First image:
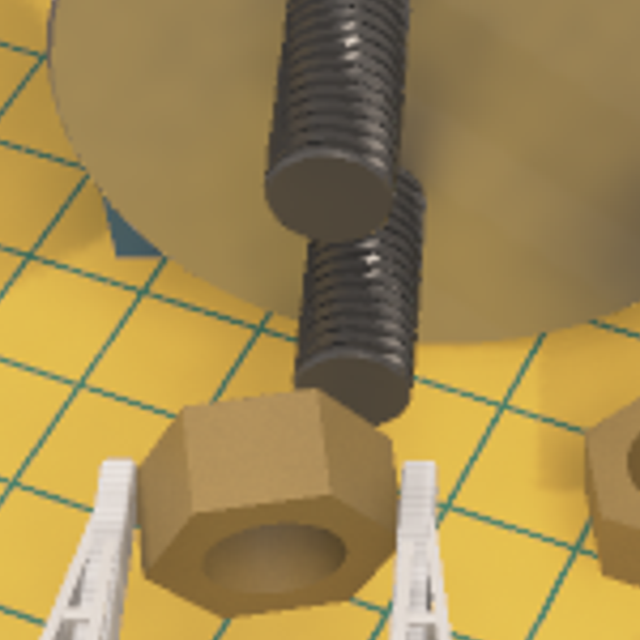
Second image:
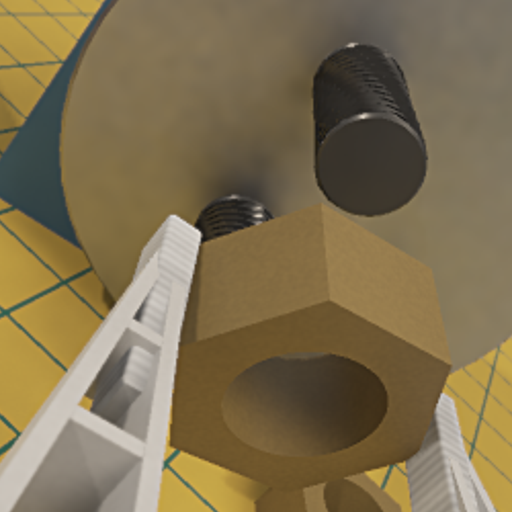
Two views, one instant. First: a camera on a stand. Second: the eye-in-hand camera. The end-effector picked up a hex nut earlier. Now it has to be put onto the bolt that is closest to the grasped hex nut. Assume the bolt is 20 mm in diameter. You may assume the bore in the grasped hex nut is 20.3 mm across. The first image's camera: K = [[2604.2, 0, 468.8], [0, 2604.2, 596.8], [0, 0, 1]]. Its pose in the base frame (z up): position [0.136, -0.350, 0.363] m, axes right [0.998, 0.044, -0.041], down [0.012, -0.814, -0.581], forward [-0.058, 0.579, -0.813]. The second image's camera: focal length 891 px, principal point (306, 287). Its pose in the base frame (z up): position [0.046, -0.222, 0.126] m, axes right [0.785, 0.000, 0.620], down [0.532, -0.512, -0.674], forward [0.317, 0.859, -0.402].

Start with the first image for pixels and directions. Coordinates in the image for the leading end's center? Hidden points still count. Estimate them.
(262, 454)

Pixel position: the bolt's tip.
(329, 200)

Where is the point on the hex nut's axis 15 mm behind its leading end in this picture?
(273, 546)

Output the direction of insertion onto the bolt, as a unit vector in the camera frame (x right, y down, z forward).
[0.04, -0.81, 0.58]

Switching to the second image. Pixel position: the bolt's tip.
(371, 167)

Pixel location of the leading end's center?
(299, 308)

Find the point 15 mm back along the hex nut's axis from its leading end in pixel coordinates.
(304, 394)

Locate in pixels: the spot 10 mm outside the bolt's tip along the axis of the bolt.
(375, 192)

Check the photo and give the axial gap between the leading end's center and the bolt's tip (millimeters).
40 mm

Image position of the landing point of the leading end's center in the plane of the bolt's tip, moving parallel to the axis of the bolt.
(301, 185)

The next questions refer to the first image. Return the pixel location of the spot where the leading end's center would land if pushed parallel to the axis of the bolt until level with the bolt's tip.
(285, 247)

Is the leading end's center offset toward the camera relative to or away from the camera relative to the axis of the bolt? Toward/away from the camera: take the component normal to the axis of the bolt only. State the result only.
Away

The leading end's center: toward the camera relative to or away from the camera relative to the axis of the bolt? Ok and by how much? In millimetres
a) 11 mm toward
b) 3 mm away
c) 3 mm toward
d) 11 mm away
d

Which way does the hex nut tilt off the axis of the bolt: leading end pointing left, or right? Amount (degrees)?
Left, 11 deg

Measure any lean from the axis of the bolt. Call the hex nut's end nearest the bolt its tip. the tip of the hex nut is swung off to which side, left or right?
left

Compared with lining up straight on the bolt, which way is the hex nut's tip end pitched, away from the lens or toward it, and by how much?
Toward the lens, 7°

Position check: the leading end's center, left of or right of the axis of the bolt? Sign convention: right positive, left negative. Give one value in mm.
-6

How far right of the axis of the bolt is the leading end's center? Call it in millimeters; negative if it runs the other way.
-6
